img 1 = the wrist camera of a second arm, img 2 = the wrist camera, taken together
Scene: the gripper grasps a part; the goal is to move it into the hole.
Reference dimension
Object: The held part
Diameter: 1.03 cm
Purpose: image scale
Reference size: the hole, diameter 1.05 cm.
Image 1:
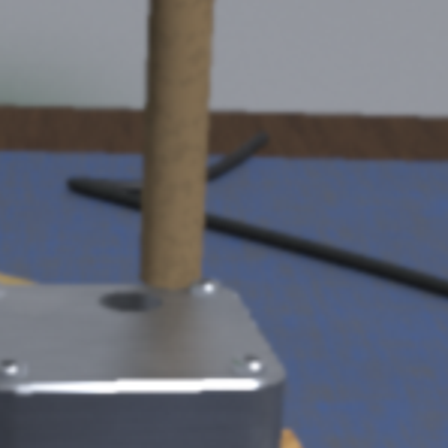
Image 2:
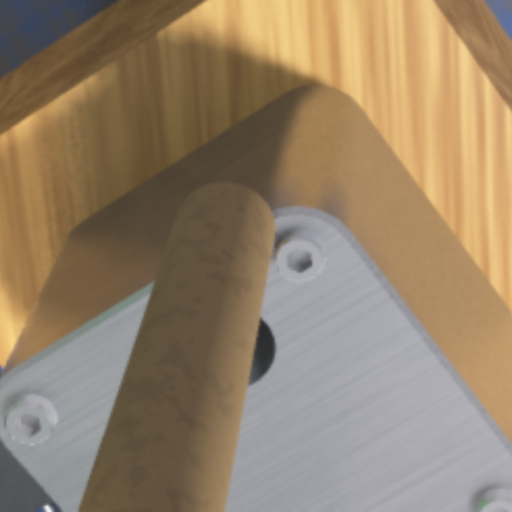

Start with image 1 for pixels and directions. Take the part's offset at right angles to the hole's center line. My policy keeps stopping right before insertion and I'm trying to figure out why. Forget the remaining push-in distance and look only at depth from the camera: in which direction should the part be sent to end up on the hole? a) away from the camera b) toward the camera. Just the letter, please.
b
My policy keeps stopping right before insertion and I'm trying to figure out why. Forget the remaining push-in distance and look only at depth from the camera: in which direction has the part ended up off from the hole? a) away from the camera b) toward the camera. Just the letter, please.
a
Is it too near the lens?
No
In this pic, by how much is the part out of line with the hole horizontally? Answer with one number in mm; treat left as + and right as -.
-6.4 mm
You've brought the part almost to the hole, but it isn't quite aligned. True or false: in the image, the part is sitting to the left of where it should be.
False
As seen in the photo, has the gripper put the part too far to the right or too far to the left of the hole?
It has put it too far to the right.
